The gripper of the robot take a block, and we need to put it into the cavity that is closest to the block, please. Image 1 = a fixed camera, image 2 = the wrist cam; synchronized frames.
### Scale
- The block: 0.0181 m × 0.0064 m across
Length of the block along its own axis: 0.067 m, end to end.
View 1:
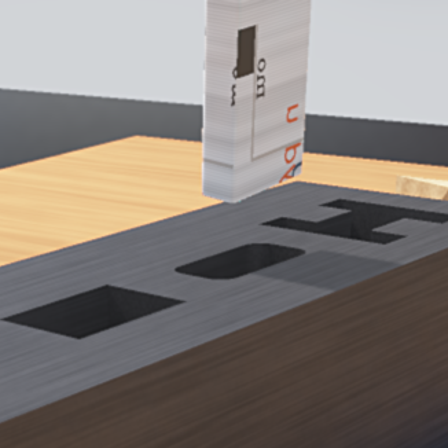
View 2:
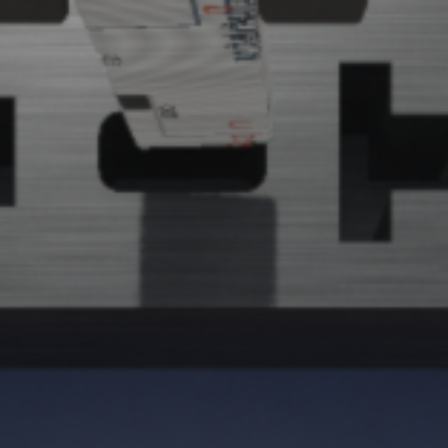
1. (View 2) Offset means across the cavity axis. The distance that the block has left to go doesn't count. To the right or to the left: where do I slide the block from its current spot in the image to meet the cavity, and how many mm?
To the left, 3 mm
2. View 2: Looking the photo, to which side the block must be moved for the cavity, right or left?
Left
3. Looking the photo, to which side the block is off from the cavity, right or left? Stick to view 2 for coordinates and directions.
Right
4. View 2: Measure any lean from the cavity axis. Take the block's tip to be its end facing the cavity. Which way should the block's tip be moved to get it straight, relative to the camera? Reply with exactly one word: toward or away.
toward
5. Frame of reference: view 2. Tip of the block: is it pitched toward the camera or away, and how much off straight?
Away, 6°
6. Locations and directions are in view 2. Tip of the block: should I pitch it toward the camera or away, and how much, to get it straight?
Toward, 6°
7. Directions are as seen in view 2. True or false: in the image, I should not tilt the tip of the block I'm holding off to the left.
False
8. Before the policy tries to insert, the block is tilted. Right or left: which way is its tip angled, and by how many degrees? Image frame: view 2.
Right, 5 degrees
